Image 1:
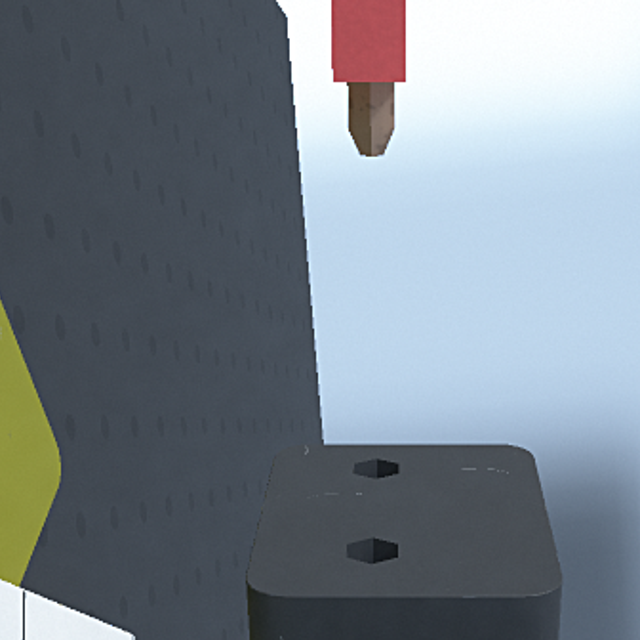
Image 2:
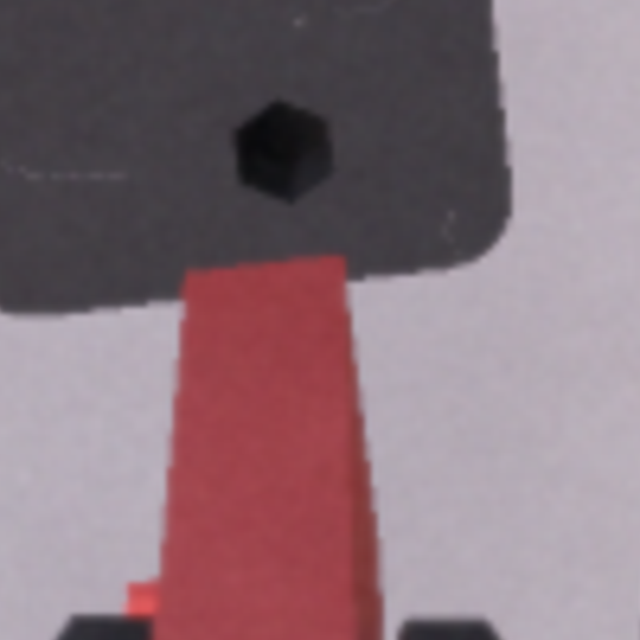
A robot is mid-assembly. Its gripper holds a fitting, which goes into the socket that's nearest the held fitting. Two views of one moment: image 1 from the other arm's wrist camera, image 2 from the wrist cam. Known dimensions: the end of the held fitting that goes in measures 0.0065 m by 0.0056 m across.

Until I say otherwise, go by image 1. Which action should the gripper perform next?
It's lined up and straight, so guide it straight in.
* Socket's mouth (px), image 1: (376, 468)
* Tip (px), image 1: (371, 154)
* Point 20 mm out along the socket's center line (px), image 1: (374, 325)
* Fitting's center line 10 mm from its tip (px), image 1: (371, 67)
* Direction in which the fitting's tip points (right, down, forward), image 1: [0.00, 0.89, 0.46]
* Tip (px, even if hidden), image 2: (284, 356)
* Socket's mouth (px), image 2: (283, 151)
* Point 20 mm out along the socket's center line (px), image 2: (282, 242)
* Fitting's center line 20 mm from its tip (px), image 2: (282, 482)
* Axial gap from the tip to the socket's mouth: 41.4 mm
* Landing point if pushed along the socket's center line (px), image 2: (286, 152)
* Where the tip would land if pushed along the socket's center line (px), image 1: (375, 468)
